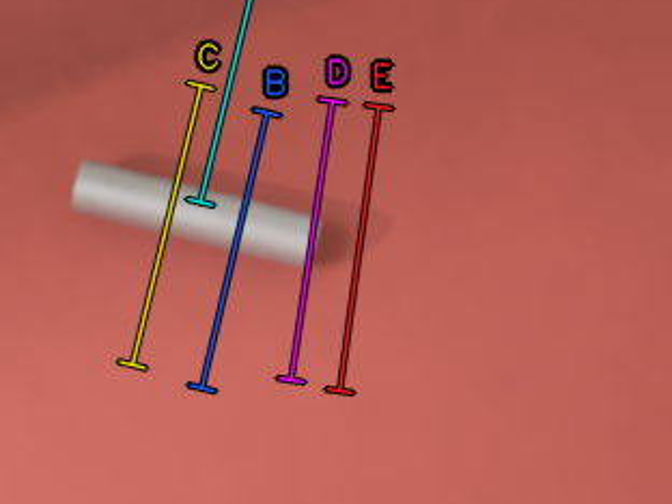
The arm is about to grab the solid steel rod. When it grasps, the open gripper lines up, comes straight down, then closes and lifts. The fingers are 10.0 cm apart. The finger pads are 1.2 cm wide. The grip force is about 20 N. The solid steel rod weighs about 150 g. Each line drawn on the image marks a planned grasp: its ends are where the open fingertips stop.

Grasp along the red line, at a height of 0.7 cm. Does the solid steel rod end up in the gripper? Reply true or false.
false
